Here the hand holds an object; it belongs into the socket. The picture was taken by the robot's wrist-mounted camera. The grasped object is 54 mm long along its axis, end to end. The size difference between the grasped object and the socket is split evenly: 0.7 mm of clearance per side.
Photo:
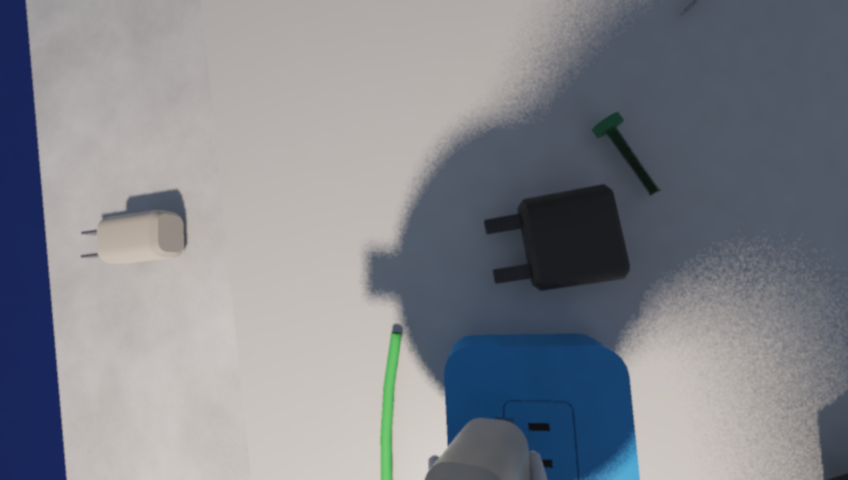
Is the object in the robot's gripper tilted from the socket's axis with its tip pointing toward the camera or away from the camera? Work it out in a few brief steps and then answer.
Tip at (505, 439)
20 mm back along its center line: (495, 463)
If it were straight, that would be at (510, 472)
The difference has a component of 9.2 px toward the camera
At about 3.69 px/mm, that's 9.2 / 3.69 = 2.5 mm
Its back end leans asin(2.5 / 20) = 7° that way, so its tip points away from the camera
So: Away
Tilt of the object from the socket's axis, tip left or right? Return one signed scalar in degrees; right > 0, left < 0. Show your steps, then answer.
Tip at (505, 439)
20 mm back along its center line: (495, 463)
If it were straight, that would be at (510, 472)
The difference has a component of 13.1 px left
At about 3.44 px/mm, that's 13.1 / 3.44 = 3.8 mm
Its back end leans asin(3.8 / 20) = 11° that way, so its tip points right
So: 11
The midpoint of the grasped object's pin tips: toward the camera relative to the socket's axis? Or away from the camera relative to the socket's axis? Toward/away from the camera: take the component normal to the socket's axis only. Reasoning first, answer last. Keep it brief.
Tip at (505, 439), socket at (540, 445)
Gap along the axis ≈ 10.0 mm
Pushed straight in, it lands at (504, 426)
Its miss has a component of 23.3 px toward the camera
Scale that way ≈ 2.87 px/mm
Offset = 23.3 / 2.87 = 8.1 mm
So: Toward
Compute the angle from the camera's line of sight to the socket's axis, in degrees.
26
